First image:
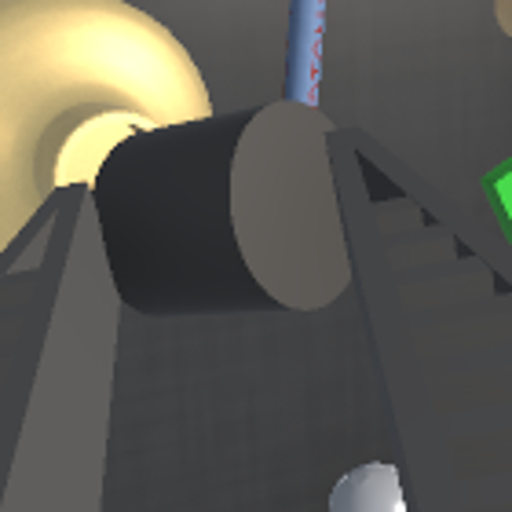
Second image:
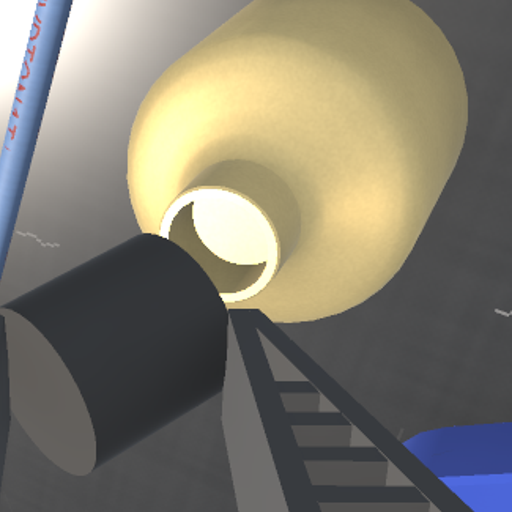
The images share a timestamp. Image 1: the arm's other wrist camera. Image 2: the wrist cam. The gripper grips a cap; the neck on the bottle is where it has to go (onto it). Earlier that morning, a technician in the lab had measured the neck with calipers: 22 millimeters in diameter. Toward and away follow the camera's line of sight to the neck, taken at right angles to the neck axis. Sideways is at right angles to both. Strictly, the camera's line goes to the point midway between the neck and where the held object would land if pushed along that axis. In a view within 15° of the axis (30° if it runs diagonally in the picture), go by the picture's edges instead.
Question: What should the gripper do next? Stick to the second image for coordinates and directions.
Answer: Swing the cap's tail end 19° to the right and 22° nearer to the camera, pivoting on its leading end. Shift the cap 1.9 mm to the left and 2.7 mm further from the camera. Then slide it straight on.
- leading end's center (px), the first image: [159, 223]
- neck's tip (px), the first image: [118, 177]
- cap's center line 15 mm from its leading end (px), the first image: [236, 213]
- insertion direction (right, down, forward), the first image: [-0.35, -0.21, 0.91]
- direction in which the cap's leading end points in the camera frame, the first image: [-0.69, 0.09, 0.72]
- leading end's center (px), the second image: [177, 314]
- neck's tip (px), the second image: [217, 246]
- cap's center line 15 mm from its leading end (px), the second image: [99, 358]
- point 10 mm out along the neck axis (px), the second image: [196, 272]
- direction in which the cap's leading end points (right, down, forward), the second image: [0.80, -0.45, 0.39]
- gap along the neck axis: 26.0 mm
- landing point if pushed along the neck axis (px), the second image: [234, 243]
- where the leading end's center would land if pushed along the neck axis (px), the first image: [102, 190]

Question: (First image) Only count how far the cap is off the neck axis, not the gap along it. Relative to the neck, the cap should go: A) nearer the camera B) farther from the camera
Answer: B

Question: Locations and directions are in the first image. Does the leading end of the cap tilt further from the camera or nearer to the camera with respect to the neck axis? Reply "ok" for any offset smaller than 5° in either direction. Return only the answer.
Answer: nearer

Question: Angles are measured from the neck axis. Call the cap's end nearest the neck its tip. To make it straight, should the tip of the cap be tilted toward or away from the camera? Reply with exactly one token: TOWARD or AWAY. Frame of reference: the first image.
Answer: AWAY
